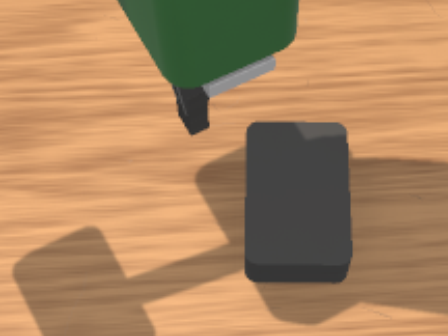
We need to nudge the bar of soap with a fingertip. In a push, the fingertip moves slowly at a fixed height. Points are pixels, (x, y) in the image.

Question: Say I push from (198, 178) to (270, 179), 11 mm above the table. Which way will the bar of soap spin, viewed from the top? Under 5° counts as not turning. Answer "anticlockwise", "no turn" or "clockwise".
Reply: clockwise
